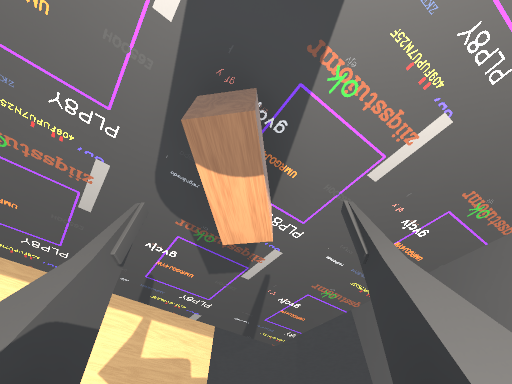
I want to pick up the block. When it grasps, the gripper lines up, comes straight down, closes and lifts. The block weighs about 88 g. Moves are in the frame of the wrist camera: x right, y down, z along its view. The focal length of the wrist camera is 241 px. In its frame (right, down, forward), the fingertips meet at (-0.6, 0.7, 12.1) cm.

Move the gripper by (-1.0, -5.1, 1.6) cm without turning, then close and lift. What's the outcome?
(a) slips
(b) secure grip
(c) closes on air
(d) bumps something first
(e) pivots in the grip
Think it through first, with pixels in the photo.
Open fingertips: (143, 117) and (314, 114)
Their height above the table: 2.2 cm
Way in: clear.
The fingers overlap it by 1.8 cm from their tips.
Width at the pads: 3.7 cm
Once gripped, the pads press on it about 5° from head-on.
Weight: about 88 g
Center of mass: (238, 173), 4.1 cm horizontally from the middle of where it's gripped
The pads can hold that.
Answer: b
